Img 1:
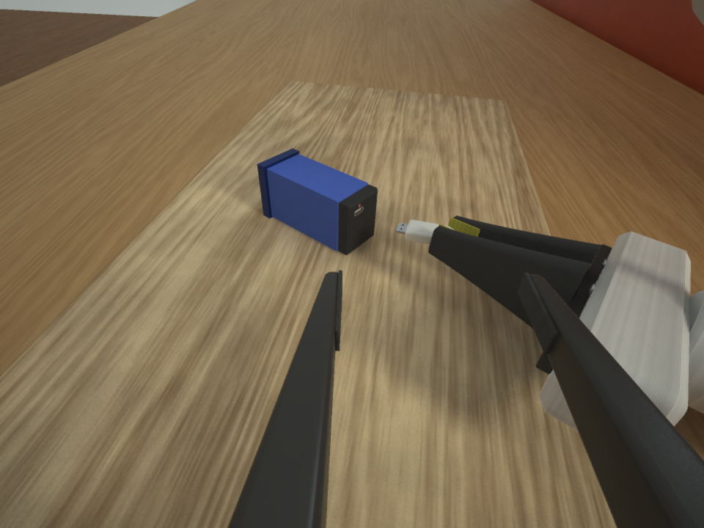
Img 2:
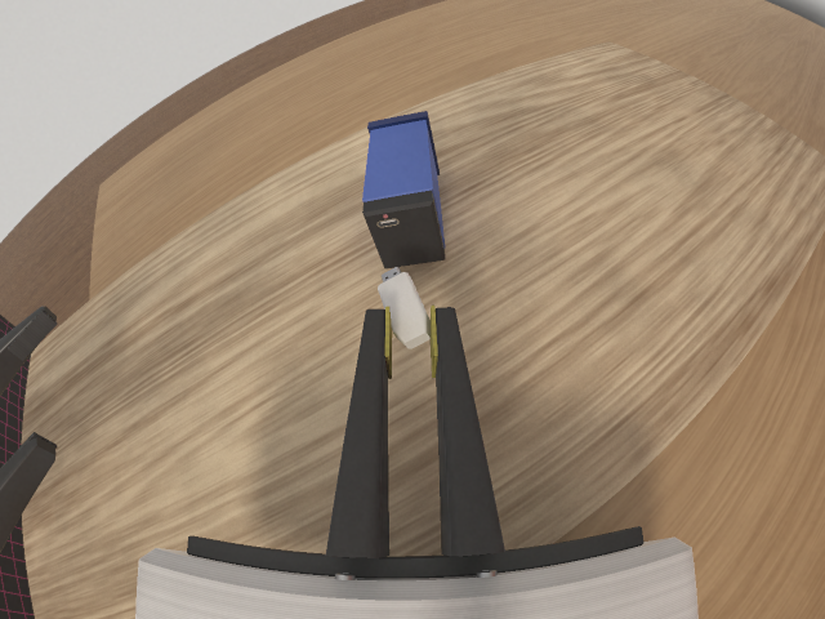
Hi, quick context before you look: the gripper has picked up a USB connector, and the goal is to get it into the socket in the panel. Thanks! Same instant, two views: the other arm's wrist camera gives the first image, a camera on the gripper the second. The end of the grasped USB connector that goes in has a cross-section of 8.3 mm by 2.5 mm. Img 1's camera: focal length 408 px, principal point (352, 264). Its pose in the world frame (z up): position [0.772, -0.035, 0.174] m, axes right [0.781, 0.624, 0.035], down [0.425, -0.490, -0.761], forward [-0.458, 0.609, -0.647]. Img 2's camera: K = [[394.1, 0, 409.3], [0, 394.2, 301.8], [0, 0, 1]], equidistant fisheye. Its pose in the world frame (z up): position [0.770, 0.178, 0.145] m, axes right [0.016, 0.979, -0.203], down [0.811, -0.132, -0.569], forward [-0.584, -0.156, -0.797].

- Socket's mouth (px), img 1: (358, 211)
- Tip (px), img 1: (396, 227)
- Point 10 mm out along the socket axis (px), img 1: (371, 216)
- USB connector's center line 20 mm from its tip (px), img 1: (428, 233)
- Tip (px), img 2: (390, 272)
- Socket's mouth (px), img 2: (387, 223)
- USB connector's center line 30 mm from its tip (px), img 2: (412, 327)
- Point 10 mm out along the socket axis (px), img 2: (387, 238)
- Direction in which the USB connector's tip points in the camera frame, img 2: [-0.29, -0.69, 0.66]
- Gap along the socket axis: 29 mm
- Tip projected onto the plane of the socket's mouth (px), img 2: (391, 222)
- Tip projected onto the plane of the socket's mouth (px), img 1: (360, 210)
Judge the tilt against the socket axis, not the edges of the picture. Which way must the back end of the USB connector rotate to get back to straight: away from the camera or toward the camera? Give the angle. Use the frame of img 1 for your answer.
Toward the camera, 11°
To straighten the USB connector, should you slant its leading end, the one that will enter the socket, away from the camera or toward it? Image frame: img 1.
away
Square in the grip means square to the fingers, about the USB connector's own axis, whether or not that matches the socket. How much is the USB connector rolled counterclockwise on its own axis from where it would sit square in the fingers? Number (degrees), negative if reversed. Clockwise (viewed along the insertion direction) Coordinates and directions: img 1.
22
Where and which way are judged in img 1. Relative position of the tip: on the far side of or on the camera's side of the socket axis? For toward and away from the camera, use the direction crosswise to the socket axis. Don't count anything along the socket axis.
Far side
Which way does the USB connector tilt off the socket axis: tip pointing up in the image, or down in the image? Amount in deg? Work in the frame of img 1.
Down, 14°
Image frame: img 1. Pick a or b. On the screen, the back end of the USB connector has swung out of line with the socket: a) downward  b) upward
b
